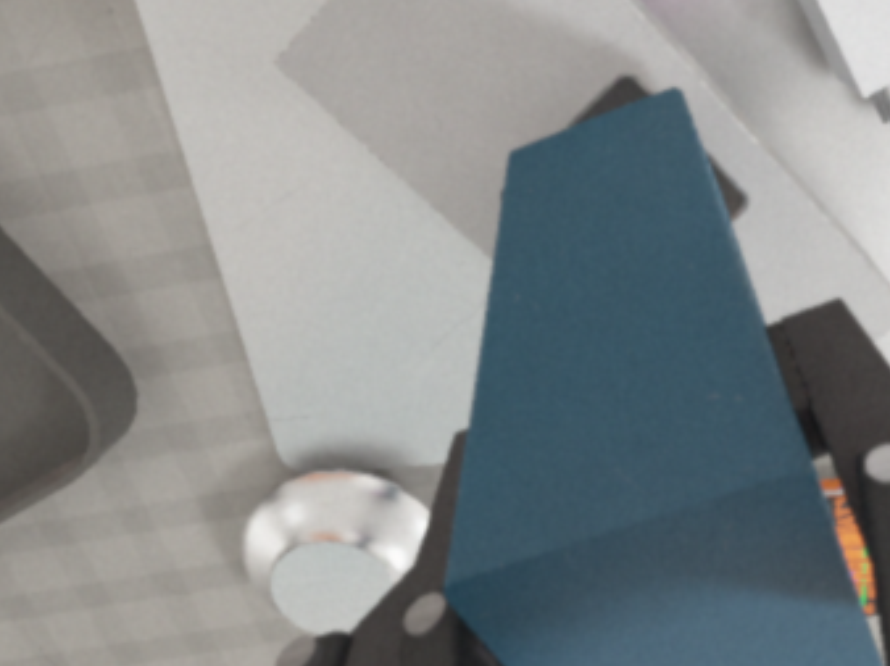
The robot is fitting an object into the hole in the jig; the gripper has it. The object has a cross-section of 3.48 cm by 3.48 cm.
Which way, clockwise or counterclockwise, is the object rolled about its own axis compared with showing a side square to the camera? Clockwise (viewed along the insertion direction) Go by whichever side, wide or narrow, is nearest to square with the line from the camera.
Counterclockwise
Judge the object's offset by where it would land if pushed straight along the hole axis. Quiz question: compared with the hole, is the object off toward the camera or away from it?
Toward it
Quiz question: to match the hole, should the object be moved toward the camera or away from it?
Away from it
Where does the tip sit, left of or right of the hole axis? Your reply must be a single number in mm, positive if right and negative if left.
+0.1
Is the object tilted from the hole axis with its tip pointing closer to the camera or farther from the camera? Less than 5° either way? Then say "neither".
Closer
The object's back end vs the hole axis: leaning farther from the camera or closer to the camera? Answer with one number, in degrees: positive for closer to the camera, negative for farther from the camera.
-11
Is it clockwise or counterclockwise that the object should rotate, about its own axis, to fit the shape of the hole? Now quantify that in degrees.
22° counterclockwise
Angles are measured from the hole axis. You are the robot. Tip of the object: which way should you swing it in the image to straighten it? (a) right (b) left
a
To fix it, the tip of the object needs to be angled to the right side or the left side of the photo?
It needs to be angled to the right side.
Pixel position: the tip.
[625, 197]
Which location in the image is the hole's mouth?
[625, 199]
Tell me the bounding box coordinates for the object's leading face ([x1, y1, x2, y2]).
[504, 83, 737, 294]
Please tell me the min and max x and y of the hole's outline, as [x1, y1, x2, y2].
[499, 72, 749, 313]
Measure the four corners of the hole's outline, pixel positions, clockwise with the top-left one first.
[499, 196], [627, 72], [749, 202], [623, 313]
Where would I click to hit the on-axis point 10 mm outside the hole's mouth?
[624, 215]
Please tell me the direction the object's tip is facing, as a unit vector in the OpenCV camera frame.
[-0.09, -0.55, 0.83]
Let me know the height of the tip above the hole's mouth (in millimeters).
3.7
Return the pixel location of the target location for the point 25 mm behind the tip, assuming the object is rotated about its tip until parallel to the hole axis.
[624, 240]
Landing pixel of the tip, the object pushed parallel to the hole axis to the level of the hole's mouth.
[626, 191]
